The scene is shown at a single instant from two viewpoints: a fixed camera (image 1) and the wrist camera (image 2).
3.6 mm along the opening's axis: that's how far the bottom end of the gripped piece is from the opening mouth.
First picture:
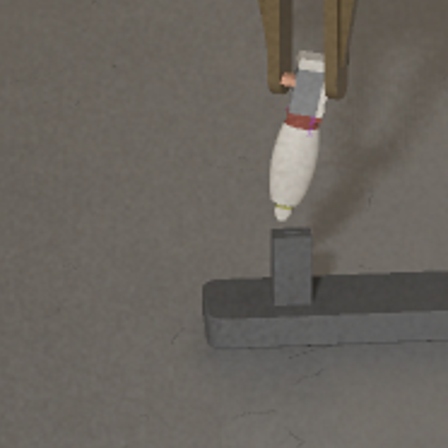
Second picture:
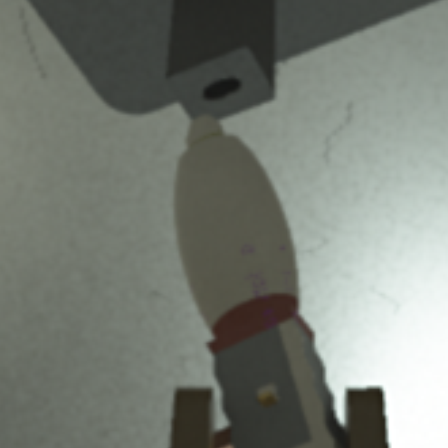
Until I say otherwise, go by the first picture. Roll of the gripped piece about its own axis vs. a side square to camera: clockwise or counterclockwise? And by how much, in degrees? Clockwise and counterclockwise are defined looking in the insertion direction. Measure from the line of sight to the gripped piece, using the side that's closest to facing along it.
Can't tell exactly from this view: somewhere between 28° clockwise and 37° counterclockwise. A closer look or another angle would help.

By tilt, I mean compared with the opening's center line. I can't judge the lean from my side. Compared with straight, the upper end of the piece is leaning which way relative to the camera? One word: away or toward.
toward

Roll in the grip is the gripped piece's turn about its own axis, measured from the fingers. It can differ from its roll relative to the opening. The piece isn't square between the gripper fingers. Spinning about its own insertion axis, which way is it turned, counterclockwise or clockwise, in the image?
counterclockwise

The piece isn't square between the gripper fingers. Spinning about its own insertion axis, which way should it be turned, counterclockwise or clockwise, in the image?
clockwise

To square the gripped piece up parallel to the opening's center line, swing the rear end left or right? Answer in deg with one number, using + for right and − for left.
-11

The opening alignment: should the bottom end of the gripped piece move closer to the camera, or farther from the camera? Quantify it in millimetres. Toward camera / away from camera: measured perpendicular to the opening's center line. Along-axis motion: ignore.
0.3 mm farther
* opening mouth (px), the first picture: (291, 232)
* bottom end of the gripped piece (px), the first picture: (281, 219)
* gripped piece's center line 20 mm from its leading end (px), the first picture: (297, 146)
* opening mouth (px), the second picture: (221, 89)
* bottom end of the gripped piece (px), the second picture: (199, 120)
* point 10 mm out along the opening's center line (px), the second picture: (218, 154)
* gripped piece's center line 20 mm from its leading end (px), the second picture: (240, 267)
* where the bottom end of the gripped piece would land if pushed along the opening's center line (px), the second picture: (201, 97)
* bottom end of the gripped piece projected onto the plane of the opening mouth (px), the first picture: (281, 233)

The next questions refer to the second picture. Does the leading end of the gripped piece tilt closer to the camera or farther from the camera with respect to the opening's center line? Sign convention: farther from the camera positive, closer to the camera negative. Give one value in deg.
-2

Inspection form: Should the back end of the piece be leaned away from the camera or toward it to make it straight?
The back end should be leaned 2° toward the camera.
